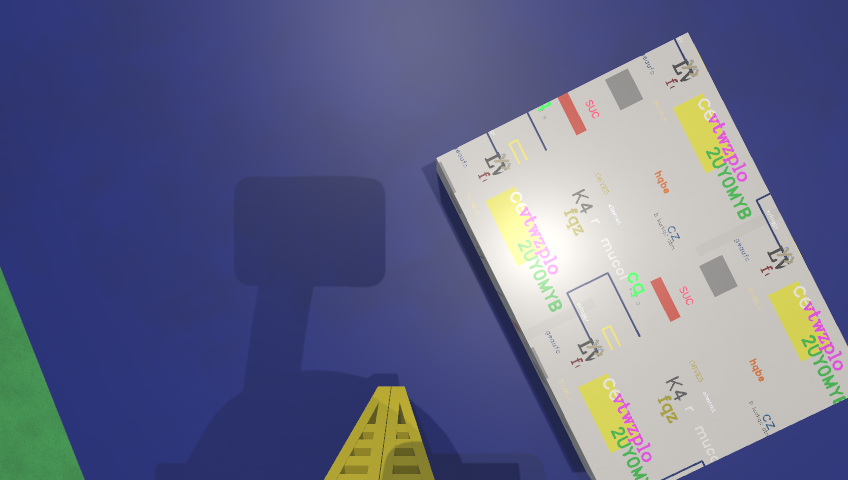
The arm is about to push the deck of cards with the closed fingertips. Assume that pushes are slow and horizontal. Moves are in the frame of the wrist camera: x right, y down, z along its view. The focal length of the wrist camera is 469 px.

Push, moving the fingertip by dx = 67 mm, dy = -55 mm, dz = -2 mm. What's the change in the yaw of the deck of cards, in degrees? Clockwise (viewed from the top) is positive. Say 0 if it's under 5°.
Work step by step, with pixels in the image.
The push goes from (392, 399) to (644, 194).
In the image, it goes mostly right.
The center of mass is at (633, 269).
The push's line passes above the center of mass.
Pushing right, above the center of mass, turns it clockwise.
Answer: 28
